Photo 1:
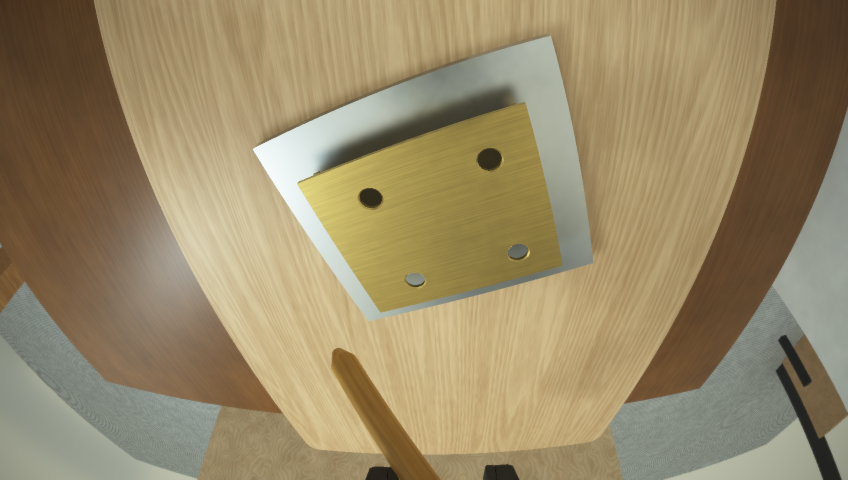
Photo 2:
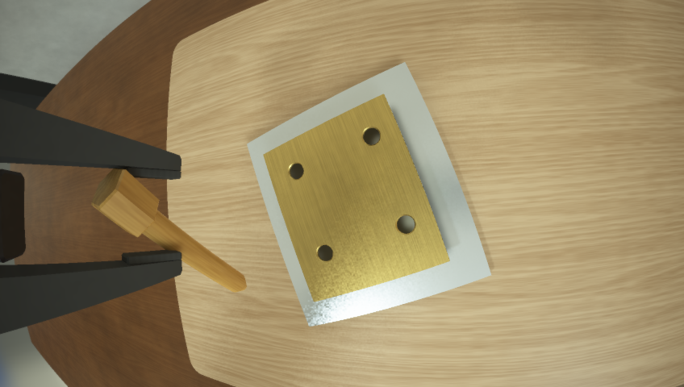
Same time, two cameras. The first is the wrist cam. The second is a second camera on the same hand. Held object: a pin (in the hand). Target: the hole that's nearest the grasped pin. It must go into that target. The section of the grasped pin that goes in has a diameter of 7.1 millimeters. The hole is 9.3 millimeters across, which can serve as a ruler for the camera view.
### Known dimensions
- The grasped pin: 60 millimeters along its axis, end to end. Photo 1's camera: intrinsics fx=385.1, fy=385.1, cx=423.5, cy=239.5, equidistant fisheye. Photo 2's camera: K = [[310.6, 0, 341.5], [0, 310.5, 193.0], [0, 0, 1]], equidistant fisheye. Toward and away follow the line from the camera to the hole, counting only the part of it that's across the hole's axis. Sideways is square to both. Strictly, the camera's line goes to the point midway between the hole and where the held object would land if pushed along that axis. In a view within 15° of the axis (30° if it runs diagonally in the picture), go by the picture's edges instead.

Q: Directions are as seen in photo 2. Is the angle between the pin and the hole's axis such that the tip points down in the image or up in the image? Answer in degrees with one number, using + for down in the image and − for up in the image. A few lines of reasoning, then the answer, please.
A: Tip at (243, 286)
50 mm back along its center line: (136, 211)
If it were straight, that would be at (119, 332)
The difference has a component of 108.3 px up in the image
At about 4.25 px/mm, that's 108.3 / 4.25 = 25.5 mm
Its back end leans asin(25.5 / 50) = 31° that way, so its tip points down in the image
Final answer: 31
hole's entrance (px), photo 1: (370, 199)
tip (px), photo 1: (337, 351)
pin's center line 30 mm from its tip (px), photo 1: (395, 445)
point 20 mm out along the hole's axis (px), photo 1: (362, 228)
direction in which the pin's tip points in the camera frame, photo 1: [-0.54, -0.51, 0.66]
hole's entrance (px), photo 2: (324, 253)
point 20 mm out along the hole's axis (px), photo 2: (308, 260)
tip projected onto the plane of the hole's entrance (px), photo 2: (325, 252)
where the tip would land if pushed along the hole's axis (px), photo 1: (372, 200)
